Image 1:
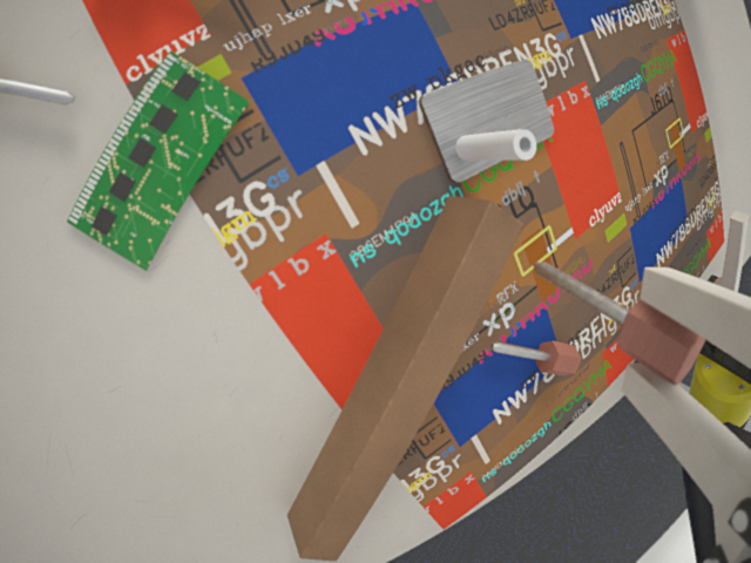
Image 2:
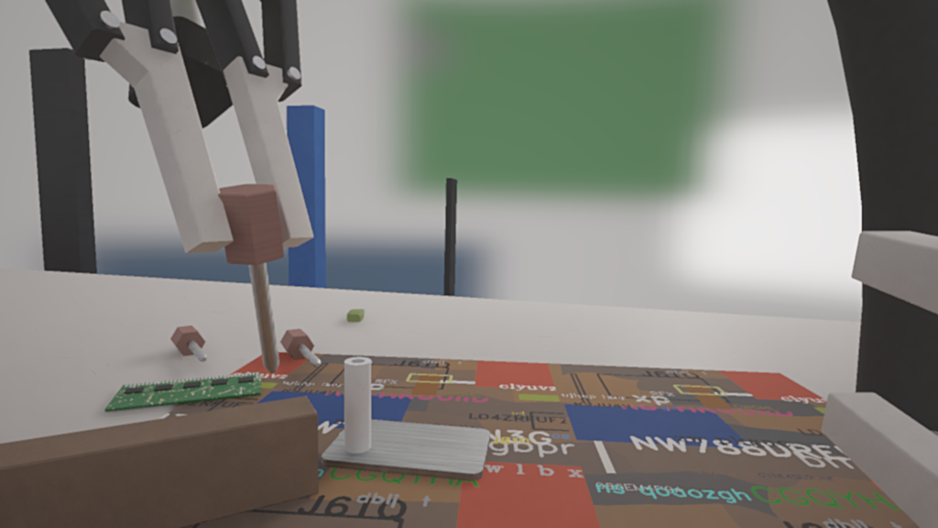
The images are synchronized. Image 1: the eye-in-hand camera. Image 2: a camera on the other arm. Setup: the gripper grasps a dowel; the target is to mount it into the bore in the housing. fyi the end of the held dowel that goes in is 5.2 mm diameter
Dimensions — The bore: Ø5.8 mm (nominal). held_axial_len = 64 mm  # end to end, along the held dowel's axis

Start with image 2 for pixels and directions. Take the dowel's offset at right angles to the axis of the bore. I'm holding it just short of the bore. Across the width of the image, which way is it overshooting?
To the left.
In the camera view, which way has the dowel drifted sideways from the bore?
To the left
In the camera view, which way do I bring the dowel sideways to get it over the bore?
To the right
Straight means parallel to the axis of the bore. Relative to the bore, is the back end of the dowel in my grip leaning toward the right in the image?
No
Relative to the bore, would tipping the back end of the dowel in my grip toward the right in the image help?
Yes
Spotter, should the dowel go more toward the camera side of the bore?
No
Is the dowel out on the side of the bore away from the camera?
No
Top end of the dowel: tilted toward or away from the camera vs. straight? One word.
toward
